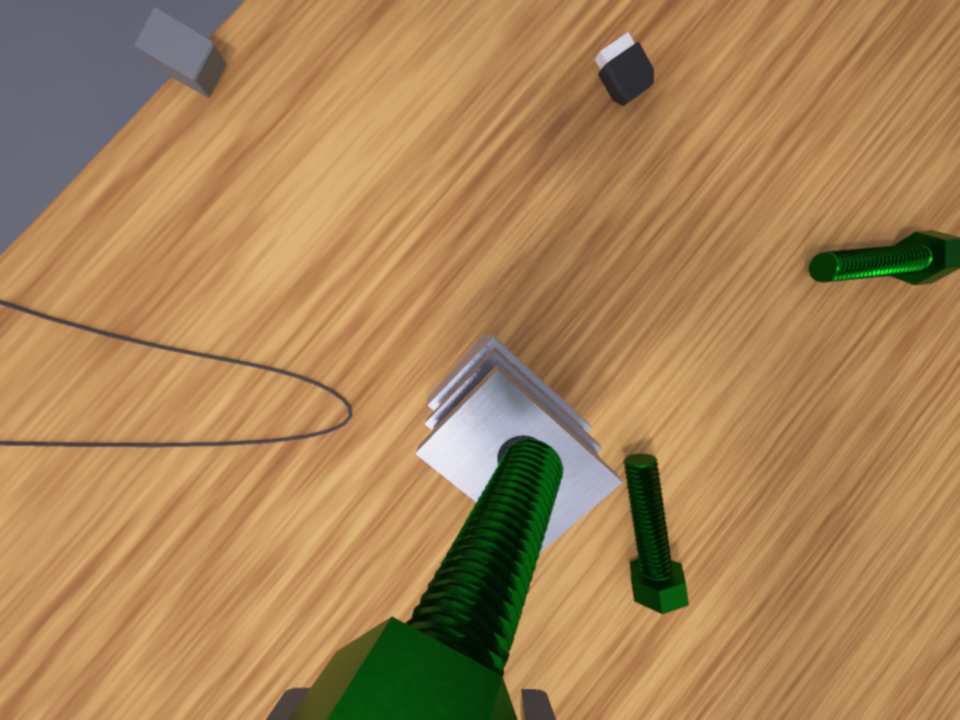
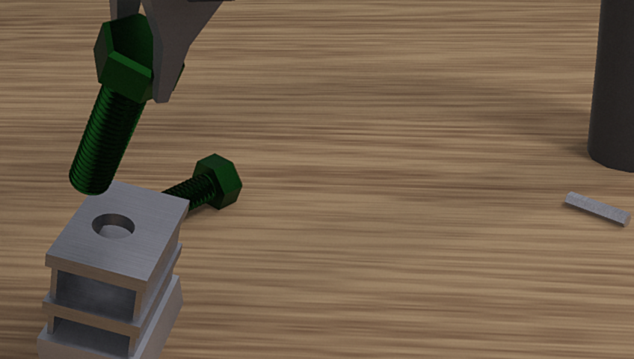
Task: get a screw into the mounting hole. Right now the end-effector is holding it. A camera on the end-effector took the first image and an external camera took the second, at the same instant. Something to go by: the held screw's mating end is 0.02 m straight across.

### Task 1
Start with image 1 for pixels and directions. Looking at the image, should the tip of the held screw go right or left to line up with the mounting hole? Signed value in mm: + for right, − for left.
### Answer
-4
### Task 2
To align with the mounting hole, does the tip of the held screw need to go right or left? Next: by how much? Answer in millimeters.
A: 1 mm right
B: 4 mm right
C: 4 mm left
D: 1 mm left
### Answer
C
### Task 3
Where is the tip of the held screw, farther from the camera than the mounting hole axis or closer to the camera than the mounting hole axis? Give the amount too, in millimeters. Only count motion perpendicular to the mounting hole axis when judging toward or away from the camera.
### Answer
Closer, 14 mm
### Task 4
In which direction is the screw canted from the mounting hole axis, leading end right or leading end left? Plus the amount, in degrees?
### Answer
Right, 20°
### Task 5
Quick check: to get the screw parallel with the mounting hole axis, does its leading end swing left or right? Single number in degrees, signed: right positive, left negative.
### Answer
-20
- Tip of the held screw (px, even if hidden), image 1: [533, 464]
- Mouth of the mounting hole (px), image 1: [522, 458]
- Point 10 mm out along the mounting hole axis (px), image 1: [525, 471]
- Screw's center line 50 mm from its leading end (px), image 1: [481, 585]
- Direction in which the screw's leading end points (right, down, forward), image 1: [0.35, -0.30, 0.89]
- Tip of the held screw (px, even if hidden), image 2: [89, 179]
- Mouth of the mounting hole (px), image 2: [113, 225]
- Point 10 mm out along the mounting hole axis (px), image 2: [115, 209]
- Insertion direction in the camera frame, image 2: [-0.21, 0.83, 0.52]
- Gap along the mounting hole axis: 30 mm
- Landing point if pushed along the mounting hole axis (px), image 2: [84, 231]
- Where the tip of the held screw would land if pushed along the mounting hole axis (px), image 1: [523, 425]
